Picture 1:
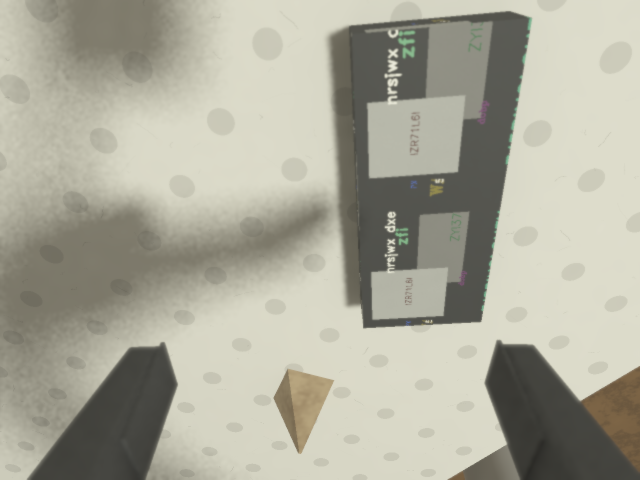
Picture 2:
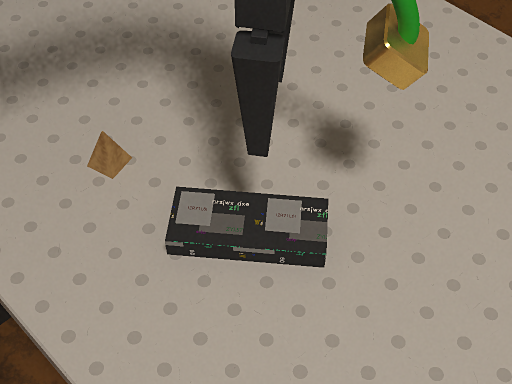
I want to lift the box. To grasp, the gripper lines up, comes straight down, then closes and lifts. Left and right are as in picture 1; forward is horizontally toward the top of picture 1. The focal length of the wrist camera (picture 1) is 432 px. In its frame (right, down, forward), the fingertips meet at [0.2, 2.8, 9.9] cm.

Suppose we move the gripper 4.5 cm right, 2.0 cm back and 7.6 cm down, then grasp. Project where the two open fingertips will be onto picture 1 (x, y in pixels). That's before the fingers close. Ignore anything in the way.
[348, 248] and [531, 246]

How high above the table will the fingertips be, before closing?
2.9 cm

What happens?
The fingers miss it, and close on air.

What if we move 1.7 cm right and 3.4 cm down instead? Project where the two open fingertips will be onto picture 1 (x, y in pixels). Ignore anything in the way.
[262, 273] and [510, 271]

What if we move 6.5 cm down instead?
[225, 220] and [431, 218]

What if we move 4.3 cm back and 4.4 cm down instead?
[228, 349] and [426, 347]

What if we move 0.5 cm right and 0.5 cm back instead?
[197, 377] and [507, 376]
